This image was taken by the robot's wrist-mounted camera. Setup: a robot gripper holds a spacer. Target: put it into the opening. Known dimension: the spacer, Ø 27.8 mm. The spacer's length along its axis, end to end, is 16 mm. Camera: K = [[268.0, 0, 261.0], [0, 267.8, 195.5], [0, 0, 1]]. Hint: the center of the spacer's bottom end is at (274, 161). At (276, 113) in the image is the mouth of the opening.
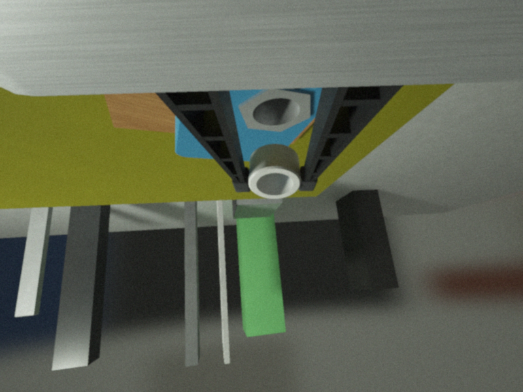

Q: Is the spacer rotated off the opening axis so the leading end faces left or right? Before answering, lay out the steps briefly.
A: Leading end at (274, 161)
10 mm back along its center line: (274, 175)
If it were straight, that would be at (275, 178)
The difference has a component of 1.0 px left
At about 1.83 px/mm, that's 1.0 / 1.83 = 0.5 mm
Its tail end leans asin(0.5 / 10) = 3° that way, so its leading end points right
Answer: right

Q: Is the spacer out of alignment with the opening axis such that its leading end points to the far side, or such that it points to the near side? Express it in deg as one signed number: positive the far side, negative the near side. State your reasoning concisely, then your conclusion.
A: Leading end at (274, 161)
10 mm back along its center line: (274, 175)
If it were straight, that would be at (275, 178)
The difference has a component of 2.1 px to the near side
At about 0.62 px/mm, that's 2.1 / 0.62 = 3.4 mm
Its tail end leans asin(3.4 / 10) = 20° that way, so its leading end points to the far side
Answer: 20

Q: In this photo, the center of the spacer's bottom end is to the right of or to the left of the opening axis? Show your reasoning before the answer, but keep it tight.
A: Leading end at (274, 161), opening at (276, 113)
Gap along the axis ≈ 30.6 mm
Pushed straight in, it lands at (269, 114)
Its miss has a component of 7.3 px left
Scale that way ≈ 1.69 px/mm
Offset = 7.3 / 1.69 = 4.3 mm
Answer: left
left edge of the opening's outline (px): (252, 116)
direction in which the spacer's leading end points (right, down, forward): [0.01, -0.82, 0.58]
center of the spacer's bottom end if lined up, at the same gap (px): (281, 160)
